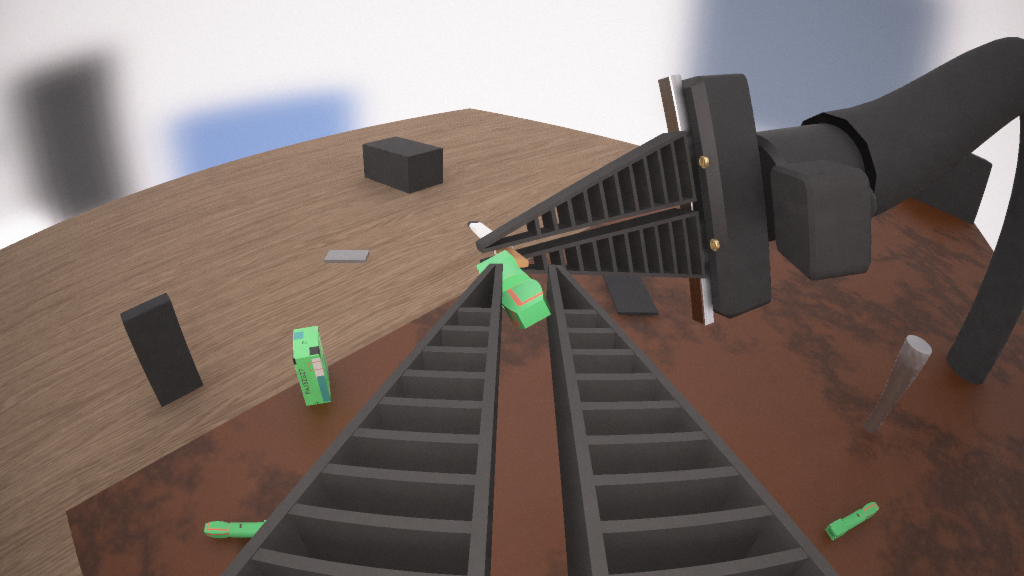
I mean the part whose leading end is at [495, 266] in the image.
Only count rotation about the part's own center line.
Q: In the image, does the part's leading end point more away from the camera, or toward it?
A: Away
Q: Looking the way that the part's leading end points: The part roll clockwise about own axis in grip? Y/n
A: No
